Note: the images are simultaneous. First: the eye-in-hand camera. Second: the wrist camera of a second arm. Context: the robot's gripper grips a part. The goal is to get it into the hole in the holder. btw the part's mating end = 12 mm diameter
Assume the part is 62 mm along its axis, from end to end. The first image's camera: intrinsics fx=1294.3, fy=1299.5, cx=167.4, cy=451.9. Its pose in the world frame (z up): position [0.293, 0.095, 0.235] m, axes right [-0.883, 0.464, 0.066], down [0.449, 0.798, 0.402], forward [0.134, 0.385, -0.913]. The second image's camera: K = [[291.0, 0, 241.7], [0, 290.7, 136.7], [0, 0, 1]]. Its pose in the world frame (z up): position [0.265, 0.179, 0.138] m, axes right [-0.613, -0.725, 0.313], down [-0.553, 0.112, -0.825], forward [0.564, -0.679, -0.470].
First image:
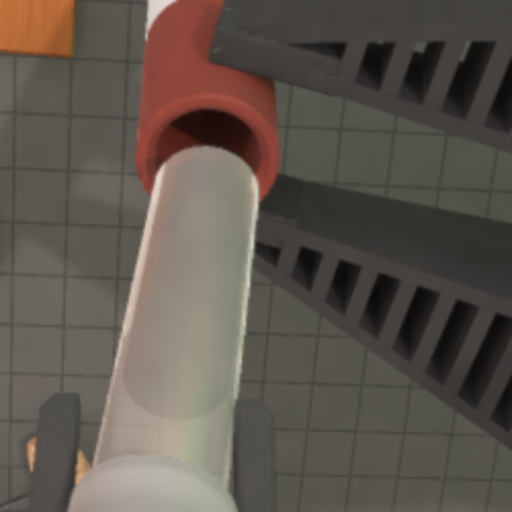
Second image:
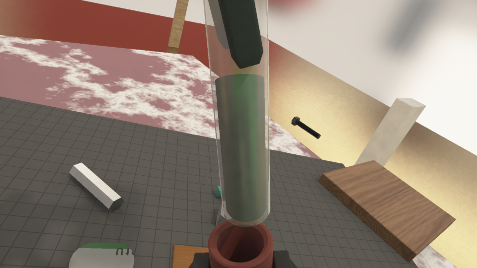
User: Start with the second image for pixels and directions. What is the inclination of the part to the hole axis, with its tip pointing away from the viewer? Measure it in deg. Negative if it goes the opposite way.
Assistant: -5
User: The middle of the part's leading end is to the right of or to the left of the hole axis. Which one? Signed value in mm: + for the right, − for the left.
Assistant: 1.9
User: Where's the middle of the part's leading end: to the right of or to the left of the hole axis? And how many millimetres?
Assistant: 1.9 mm right
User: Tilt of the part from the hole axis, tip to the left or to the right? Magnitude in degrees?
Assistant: 1 degree right
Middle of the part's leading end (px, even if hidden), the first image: (207, 188)
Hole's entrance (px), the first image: (207, 161)
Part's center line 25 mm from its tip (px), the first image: (185, 321)
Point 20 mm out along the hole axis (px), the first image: (206, 257)
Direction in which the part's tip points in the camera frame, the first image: [0.11, -0.68, 0.73]
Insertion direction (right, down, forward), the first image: [0.03, -0.68, 0.73]
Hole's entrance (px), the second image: (240, 239)
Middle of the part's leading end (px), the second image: (246, 212)
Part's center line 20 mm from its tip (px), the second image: (242, 141)
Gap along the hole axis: 9.2 mm
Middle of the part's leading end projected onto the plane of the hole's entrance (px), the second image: (247, 237)
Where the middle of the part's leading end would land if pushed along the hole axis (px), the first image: (207, 147)
